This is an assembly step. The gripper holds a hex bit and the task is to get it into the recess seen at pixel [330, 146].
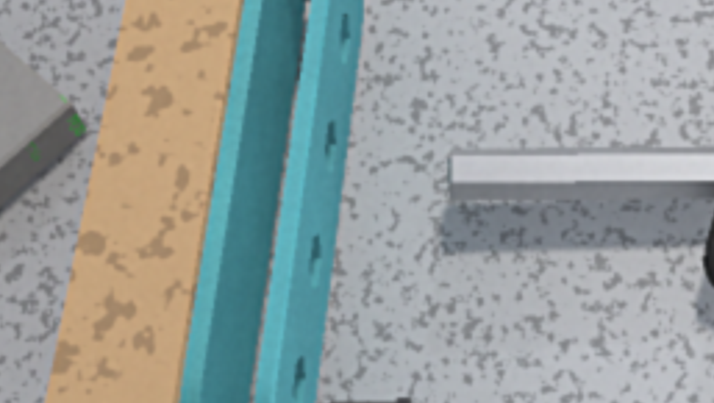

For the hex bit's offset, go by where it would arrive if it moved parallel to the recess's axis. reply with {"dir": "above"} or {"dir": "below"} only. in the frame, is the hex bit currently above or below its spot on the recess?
{"dir": "below"}
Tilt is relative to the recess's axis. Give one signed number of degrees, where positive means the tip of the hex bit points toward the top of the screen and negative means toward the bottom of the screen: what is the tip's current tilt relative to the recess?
-2
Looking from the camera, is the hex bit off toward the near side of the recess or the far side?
Far side
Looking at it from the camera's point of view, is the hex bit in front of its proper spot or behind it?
behind
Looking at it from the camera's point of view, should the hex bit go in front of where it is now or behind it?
front
